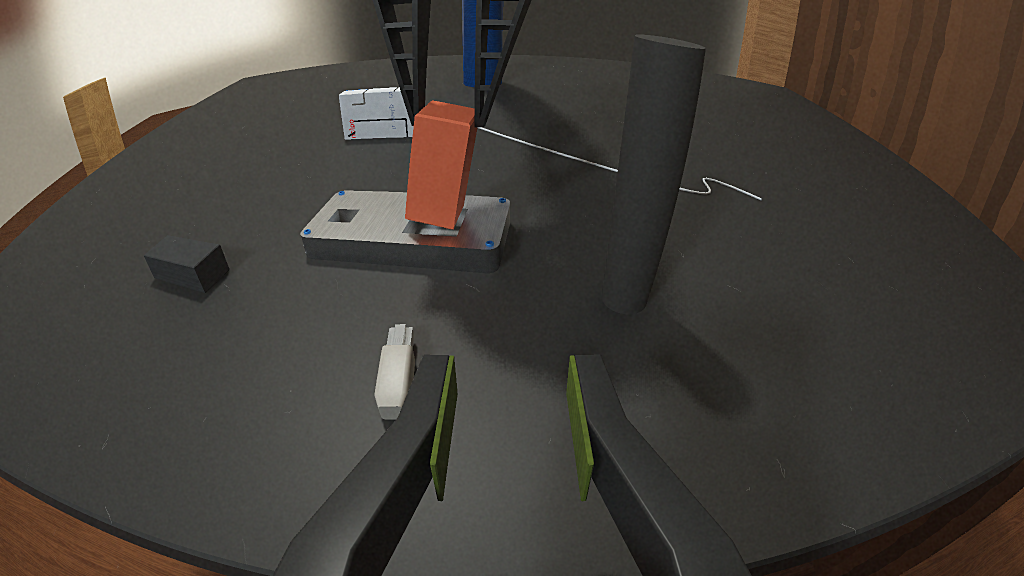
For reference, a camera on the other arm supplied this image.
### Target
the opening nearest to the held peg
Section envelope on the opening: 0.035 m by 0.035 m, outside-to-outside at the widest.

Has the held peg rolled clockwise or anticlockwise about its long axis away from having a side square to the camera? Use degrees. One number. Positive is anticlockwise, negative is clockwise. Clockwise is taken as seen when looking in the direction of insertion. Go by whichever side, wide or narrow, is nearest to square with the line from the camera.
-11
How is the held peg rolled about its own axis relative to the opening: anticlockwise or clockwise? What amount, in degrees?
0°
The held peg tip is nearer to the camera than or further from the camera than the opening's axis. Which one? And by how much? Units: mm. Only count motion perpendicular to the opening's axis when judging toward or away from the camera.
0.5 mm nearer
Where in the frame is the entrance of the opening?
(436, 220)
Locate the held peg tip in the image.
(435, 213)
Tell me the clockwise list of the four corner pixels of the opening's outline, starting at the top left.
(418, 206), (468, 208), (456, 236), (401, 232)
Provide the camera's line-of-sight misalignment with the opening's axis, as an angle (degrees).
60
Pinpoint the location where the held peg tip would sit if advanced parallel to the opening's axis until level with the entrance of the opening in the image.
(435, 220)
